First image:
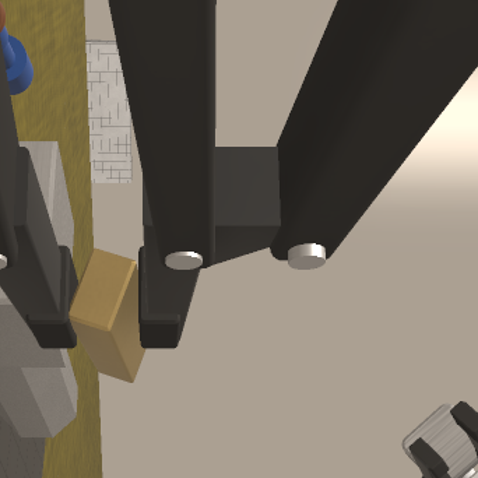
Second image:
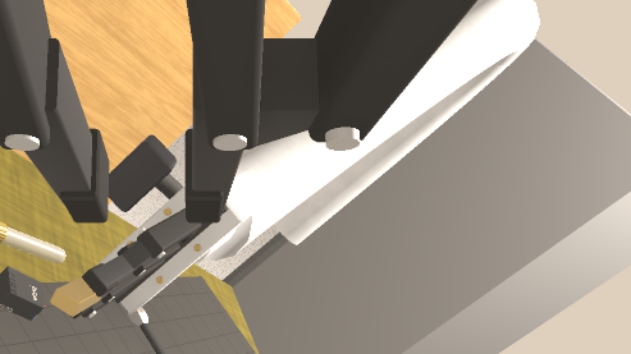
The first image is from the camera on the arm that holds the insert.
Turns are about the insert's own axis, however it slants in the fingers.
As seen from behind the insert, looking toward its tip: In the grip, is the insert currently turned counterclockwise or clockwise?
Clockwise
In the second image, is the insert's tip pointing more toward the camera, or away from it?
Toward
